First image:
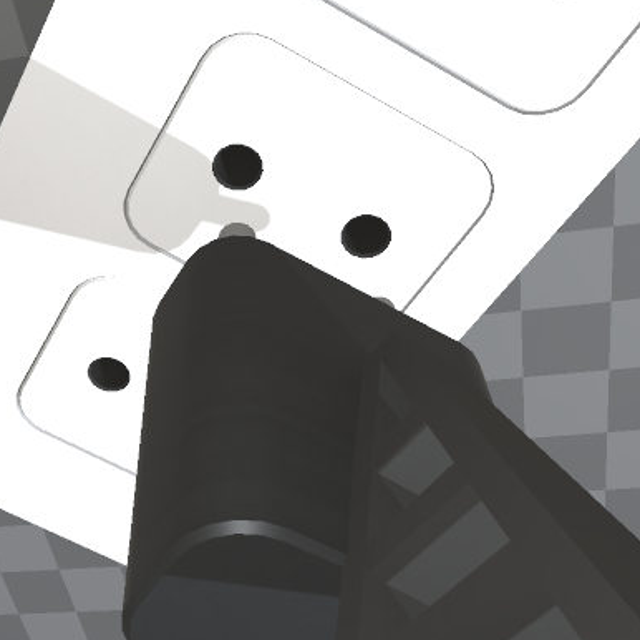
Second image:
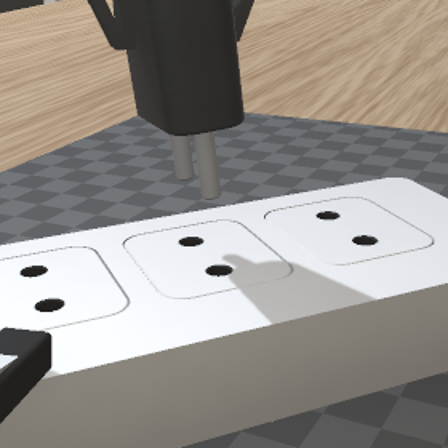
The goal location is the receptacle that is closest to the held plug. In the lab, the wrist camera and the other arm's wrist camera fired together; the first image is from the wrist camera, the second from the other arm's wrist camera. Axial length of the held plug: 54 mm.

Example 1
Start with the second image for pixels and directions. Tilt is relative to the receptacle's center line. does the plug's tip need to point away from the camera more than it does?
yes
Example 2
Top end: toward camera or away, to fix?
toward
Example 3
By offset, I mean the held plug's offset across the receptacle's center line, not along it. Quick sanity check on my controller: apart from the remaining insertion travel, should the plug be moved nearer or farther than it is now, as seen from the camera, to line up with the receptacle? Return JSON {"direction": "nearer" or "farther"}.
{"direction": "nearer"}
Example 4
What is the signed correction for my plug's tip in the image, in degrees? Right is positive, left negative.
-4°
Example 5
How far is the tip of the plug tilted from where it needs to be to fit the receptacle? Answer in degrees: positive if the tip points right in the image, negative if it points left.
+4°
